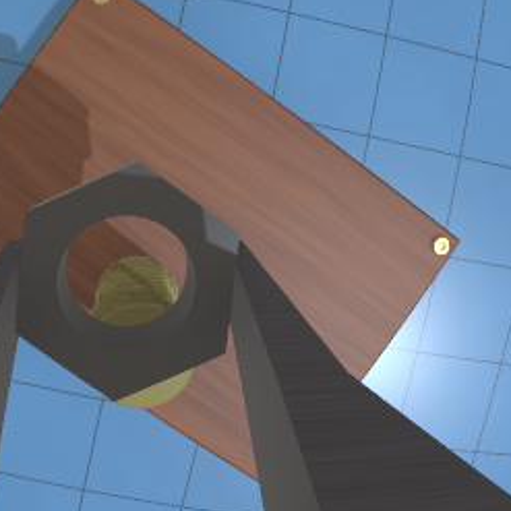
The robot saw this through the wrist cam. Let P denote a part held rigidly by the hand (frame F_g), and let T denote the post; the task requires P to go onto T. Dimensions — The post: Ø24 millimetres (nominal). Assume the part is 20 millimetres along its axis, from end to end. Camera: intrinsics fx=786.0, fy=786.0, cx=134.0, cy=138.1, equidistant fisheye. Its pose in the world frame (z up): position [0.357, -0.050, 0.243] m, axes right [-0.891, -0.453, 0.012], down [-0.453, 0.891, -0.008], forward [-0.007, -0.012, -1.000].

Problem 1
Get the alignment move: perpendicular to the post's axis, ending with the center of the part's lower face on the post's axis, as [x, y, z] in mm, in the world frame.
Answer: [-11.5, 15.8, 0.0]
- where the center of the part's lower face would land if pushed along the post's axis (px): (126, 267)
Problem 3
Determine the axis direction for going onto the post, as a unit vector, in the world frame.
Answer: [0.00, 0.00, -1.00]
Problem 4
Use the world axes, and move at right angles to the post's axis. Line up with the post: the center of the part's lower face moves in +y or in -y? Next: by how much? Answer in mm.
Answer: 15.8 mm +y
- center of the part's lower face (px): (126, 267)
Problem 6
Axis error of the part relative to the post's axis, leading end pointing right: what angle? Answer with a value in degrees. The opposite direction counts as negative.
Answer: 0
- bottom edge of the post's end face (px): (141, 406)
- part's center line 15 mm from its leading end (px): (126, 279)
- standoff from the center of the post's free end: 0.2 mm
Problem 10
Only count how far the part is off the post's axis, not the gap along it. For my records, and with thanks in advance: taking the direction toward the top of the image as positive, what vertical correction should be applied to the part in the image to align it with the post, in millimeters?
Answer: -19.3 mm
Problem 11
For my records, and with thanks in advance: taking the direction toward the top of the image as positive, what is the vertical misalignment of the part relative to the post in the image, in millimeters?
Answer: +19.3 mm
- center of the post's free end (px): (141, 357)
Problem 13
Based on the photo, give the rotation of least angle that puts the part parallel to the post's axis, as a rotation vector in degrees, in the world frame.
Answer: [0, 0, 0]
